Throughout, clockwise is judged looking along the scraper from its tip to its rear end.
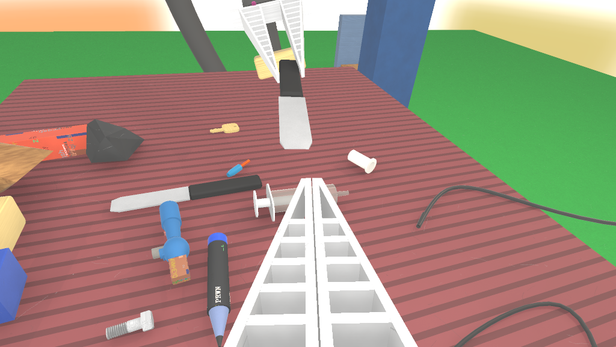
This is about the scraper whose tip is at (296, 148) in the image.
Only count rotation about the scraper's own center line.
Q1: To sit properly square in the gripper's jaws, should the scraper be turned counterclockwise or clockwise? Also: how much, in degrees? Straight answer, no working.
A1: 13° counterclockwise

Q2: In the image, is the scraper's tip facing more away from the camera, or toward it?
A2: Toward

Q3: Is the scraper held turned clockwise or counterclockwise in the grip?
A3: Clockwise
